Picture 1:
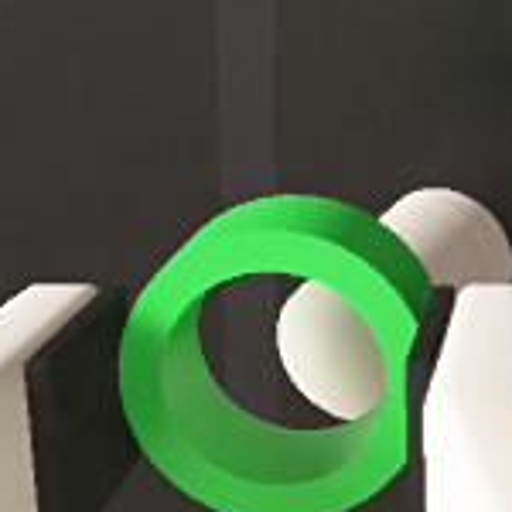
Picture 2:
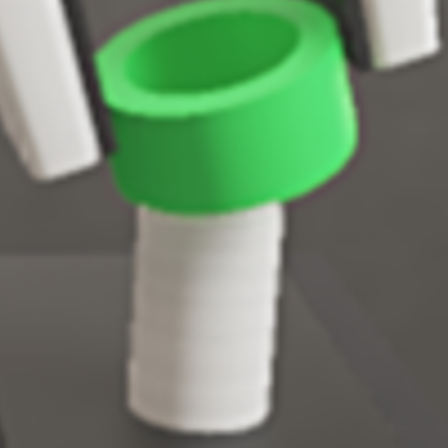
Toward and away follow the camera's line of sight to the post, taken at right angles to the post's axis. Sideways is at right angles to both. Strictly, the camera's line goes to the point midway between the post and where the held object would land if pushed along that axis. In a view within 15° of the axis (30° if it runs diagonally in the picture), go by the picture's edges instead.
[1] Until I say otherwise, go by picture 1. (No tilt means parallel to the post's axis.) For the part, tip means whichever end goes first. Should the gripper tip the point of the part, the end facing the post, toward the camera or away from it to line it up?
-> Toward the camera

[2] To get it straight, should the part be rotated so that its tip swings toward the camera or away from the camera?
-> Toward the camera

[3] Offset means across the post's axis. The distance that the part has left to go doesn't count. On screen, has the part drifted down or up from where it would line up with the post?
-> Up

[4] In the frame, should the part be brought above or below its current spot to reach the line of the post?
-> Below

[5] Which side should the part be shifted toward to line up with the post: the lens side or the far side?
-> the far side
